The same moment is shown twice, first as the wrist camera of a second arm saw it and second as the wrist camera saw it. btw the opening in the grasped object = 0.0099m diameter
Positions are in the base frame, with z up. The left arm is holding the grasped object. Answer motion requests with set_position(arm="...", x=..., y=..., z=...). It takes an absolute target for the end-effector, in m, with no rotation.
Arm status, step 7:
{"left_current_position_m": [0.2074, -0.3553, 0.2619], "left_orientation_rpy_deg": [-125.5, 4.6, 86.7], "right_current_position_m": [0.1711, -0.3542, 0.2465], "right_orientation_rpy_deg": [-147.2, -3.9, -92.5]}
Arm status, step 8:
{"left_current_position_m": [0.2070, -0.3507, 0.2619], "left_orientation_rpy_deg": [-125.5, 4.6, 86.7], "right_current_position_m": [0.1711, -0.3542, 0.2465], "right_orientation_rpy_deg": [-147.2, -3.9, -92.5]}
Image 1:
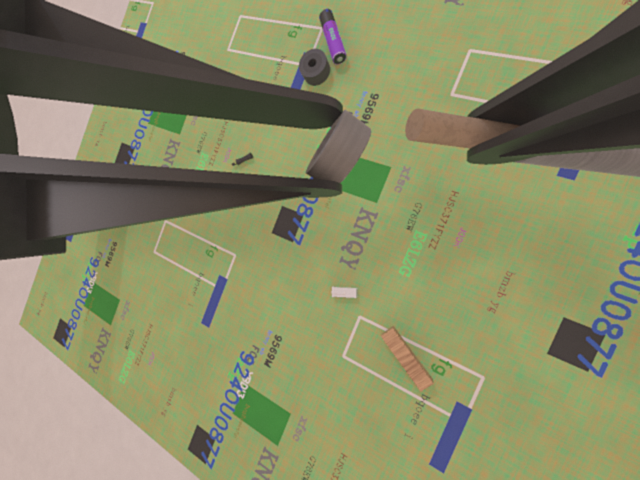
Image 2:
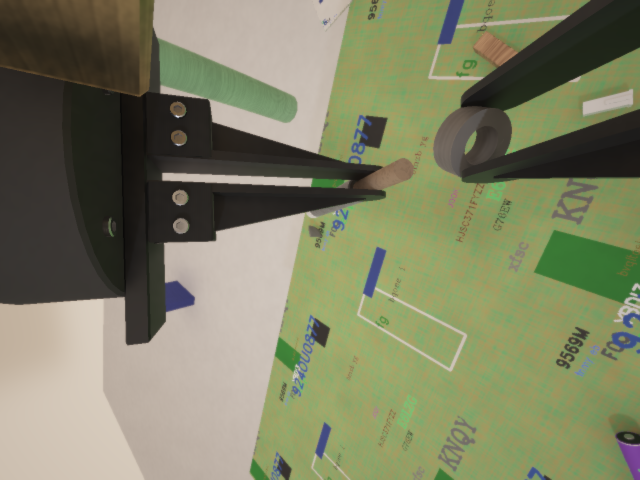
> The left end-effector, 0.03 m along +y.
set_position(arm="left", x=0.2070, y=-0.3207, z=0.2619)
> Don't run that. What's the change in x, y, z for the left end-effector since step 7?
[-0.0004, 0.0046, 0.0000]
